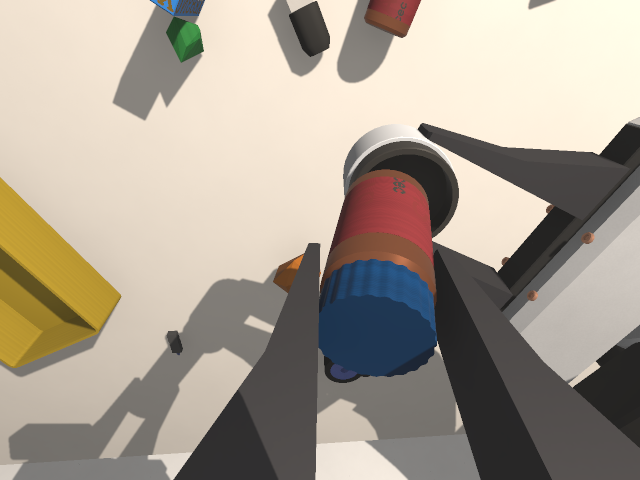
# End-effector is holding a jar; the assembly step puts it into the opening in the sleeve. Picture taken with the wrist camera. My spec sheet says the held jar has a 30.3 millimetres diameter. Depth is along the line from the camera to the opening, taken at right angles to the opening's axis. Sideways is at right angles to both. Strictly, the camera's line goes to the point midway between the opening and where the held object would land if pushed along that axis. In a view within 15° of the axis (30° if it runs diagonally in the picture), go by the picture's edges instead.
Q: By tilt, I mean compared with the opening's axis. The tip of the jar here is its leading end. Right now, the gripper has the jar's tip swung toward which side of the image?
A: Right

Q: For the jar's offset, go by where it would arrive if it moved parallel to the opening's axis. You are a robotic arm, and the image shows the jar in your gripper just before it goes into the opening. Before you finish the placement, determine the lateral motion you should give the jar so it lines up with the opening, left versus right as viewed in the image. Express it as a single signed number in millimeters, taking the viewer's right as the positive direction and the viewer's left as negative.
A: +6.6 mm

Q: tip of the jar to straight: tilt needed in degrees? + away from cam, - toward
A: +3°

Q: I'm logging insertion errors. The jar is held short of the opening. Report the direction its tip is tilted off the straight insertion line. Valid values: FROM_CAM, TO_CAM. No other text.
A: TO_CAM

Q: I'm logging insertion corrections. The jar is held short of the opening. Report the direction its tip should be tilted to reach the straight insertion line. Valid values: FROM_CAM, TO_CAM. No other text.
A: FROM_CAM

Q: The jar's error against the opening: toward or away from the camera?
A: Toward

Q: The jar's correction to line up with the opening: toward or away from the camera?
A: Away

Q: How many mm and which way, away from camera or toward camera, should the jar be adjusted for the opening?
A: 3.0 mm away from the camera.
